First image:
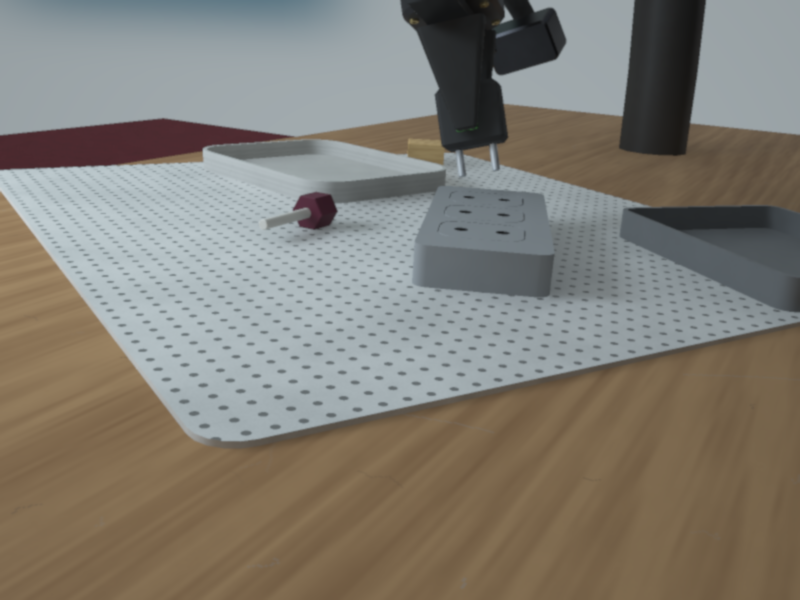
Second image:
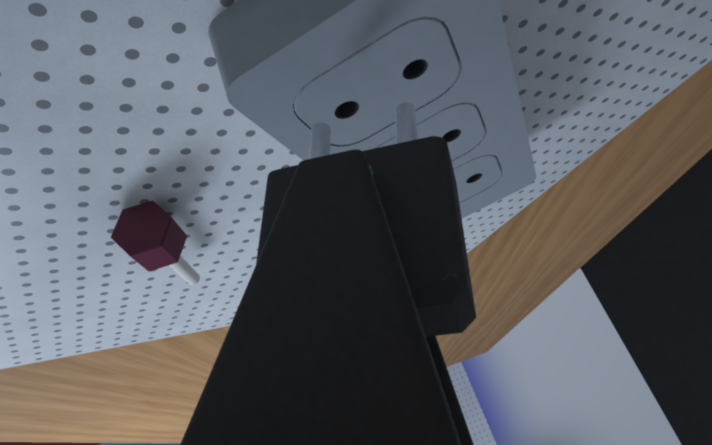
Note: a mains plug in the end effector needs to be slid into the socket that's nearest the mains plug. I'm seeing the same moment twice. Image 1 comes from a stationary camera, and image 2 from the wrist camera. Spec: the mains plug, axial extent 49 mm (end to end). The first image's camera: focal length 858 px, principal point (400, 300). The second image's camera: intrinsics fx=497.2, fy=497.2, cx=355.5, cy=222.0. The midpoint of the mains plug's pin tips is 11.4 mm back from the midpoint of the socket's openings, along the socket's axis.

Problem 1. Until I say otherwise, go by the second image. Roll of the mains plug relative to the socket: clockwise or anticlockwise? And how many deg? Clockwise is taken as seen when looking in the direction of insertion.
9° clockwise
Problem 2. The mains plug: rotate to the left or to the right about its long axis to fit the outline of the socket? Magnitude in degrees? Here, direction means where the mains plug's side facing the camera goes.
9° left
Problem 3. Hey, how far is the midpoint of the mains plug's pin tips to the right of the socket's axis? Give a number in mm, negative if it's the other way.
-6.4
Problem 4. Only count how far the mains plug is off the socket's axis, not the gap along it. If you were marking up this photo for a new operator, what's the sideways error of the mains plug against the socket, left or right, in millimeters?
Left, 6.4 mm
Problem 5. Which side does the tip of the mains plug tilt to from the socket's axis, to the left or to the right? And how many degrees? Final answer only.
15° right
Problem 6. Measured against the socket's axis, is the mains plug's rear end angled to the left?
yes
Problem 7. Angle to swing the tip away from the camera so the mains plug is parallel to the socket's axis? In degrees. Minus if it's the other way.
-15
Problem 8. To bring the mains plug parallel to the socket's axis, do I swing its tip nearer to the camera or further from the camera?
nearer
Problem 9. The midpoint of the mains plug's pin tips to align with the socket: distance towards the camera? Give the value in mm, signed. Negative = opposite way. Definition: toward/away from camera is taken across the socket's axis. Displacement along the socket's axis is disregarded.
-9.2
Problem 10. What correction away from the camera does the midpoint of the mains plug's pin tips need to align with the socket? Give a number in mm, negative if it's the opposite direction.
9.2
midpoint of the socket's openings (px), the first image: (486, 198)
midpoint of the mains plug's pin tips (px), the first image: (479, 173)
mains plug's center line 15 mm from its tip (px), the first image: (475, 146)
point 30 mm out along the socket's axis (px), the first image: (491, 142)
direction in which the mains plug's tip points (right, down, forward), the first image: [0.14, 0.99, 0.00]
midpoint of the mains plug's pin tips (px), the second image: (362, 118)
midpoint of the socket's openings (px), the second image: (380, 90)
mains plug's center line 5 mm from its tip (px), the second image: (362, 135)
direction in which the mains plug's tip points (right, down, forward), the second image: [0.00, -0.82, 0.57]
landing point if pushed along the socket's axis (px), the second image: (345, 80)
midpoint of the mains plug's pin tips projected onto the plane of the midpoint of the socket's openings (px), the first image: (477, 194)
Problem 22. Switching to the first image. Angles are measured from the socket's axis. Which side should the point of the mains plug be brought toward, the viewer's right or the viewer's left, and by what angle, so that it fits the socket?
The viewer's left, 13°
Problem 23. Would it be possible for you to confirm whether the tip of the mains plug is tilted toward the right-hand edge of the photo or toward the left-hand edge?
It is tilted toward the right-hand edge.
